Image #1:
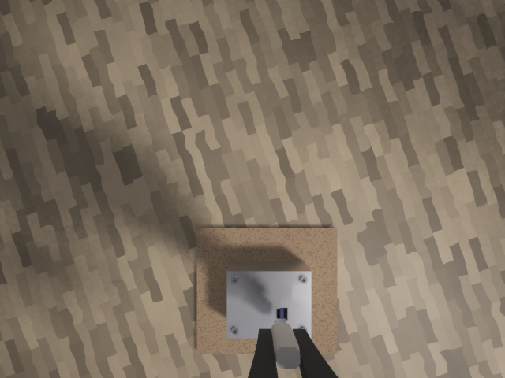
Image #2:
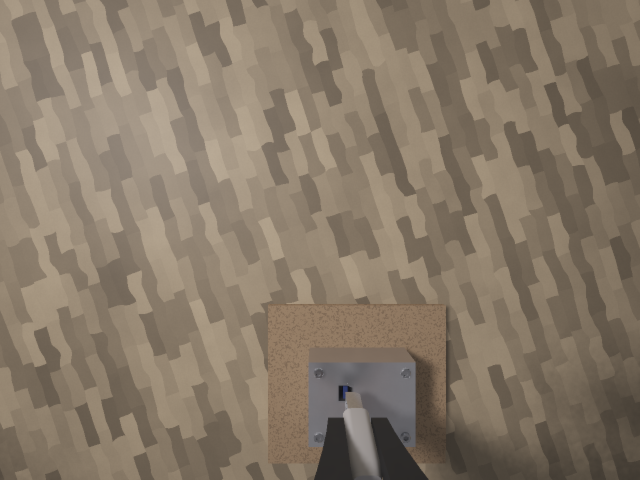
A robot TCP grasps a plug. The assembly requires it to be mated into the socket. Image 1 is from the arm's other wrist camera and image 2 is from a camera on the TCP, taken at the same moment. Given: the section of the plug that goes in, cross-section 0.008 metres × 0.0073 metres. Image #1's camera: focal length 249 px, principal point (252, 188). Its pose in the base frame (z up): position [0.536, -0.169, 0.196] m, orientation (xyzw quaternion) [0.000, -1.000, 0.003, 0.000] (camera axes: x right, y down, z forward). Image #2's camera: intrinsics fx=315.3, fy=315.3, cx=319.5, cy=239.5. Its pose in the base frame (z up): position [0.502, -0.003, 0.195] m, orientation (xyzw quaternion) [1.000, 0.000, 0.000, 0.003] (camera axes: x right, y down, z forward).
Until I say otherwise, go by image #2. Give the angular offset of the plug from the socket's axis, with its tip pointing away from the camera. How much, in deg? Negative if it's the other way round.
-12

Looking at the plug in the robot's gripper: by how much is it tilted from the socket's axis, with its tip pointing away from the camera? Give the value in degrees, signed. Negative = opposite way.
-12

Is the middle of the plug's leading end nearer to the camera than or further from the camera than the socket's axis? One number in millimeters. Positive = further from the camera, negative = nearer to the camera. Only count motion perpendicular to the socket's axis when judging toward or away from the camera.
-2

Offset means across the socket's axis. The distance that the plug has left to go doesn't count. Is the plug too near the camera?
Yes

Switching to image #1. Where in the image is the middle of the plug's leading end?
(279, 325)

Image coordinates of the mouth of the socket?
(282, 313)

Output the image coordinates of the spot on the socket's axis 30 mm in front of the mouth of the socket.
(288, 340)

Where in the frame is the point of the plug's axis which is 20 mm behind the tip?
(282, 337)

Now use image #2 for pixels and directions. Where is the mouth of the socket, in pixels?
(345, 393)

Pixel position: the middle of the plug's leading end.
(352, 398)

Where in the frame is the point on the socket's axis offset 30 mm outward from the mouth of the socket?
(350, 426)

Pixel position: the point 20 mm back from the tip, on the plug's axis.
(358, 430)

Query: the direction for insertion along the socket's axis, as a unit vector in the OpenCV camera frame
[0.00, -0.01, 1.00]

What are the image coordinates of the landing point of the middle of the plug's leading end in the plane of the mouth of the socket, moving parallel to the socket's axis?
(350, 388)

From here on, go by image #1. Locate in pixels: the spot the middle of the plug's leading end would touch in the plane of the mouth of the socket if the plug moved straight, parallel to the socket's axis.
(278, 317)
